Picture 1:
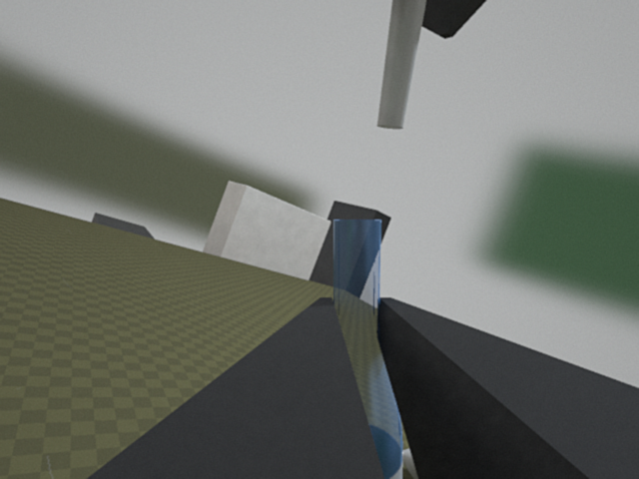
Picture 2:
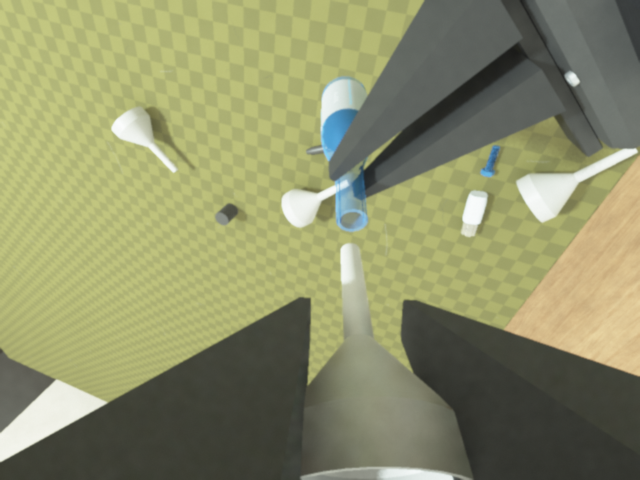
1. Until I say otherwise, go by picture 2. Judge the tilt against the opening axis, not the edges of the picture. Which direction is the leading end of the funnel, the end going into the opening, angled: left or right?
left
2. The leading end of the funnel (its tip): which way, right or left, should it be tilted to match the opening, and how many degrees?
Right, 1.6°
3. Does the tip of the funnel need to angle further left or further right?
Further right
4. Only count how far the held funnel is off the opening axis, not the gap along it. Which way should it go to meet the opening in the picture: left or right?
Right
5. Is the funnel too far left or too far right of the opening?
left
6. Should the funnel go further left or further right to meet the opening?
right
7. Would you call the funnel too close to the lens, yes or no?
Yes
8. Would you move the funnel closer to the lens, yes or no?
No
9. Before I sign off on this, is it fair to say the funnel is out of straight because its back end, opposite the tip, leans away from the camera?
No
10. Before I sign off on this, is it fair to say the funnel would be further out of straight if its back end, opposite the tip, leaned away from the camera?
No
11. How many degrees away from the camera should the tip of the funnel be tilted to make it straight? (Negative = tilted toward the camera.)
-9.9°
